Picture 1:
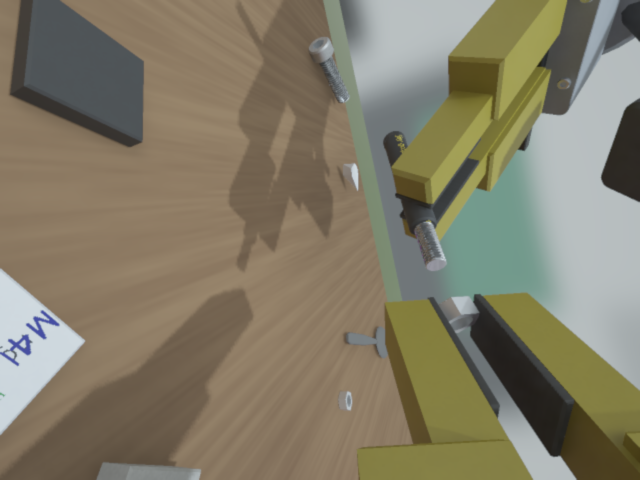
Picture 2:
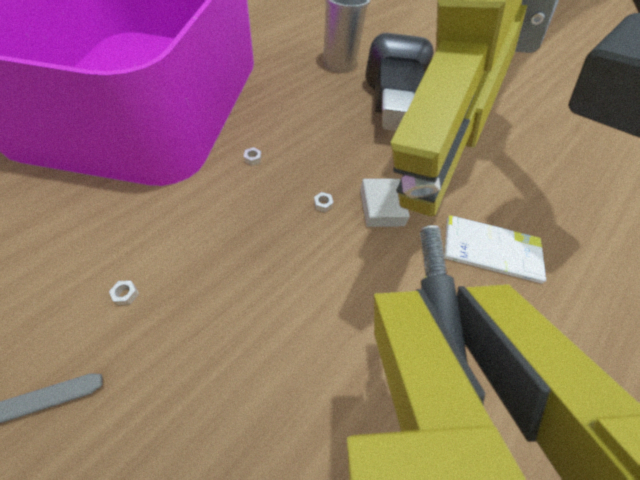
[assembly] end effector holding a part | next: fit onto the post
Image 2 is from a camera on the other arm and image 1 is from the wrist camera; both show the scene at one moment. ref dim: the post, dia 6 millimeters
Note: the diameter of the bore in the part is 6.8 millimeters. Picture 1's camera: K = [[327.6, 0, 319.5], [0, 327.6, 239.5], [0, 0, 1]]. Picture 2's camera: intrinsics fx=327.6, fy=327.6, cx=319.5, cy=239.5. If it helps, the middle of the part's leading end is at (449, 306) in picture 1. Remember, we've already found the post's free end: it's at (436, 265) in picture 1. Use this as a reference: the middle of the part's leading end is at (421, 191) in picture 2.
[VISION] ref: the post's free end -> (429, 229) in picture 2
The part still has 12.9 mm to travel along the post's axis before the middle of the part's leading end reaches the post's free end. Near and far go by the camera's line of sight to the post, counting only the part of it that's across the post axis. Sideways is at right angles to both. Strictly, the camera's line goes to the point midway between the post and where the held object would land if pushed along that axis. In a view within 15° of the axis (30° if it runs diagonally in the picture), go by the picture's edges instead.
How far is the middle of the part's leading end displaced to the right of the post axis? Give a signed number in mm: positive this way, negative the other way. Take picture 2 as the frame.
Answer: -0.7
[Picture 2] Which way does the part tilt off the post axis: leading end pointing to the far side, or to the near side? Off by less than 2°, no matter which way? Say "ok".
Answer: far side
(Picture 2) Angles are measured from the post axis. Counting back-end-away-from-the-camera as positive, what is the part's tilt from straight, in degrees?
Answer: -11 degrees
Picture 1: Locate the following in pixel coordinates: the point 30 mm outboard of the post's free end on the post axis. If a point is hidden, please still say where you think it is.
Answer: (472, 373)
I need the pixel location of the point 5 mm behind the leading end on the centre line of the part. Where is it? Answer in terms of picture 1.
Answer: (459, 323)
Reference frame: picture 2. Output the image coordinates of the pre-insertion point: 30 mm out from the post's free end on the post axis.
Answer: (417, 146)
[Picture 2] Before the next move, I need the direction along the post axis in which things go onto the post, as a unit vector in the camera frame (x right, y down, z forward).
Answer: [-0.01, 0.92, -0.40]
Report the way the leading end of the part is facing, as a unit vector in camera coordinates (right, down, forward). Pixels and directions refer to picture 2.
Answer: [0.05, 0.97, -0.23]
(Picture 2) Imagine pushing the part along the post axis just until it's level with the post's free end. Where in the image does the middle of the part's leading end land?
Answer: (427, 230)
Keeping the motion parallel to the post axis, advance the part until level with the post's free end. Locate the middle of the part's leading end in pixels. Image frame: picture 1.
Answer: (436, 266)
